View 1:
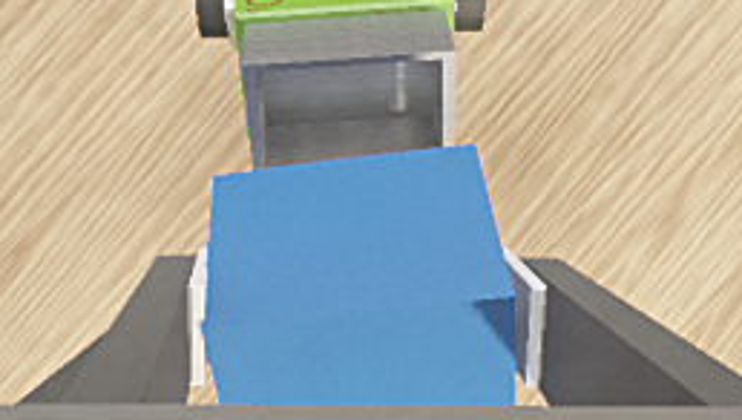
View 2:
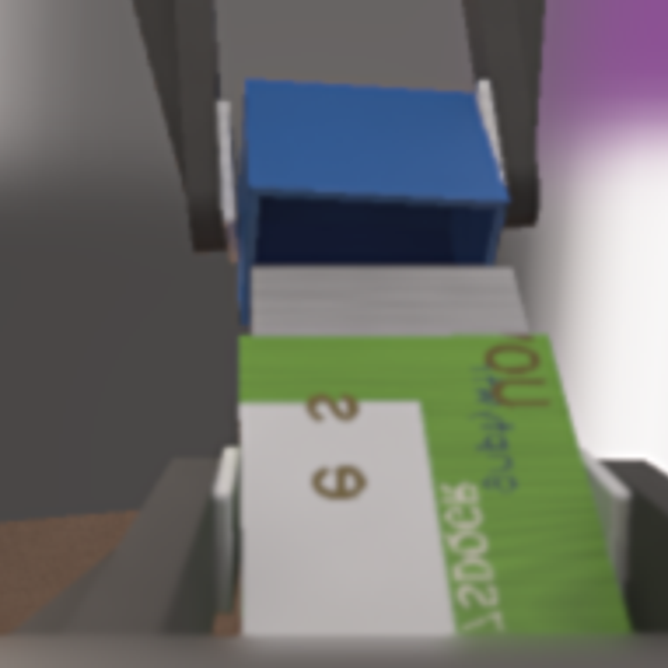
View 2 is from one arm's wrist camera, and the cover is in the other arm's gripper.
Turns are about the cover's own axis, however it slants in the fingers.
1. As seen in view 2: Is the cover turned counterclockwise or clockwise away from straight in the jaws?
clockwise
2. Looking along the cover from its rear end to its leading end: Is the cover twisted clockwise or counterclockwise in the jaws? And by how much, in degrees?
counterclockwise, 9°
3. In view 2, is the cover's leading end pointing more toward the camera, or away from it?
toward
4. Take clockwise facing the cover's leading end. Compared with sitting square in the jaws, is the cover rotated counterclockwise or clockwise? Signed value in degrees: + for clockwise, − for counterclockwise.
9
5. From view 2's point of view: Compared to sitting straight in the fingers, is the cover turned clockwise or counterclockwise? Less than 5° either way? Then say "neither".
clockwise
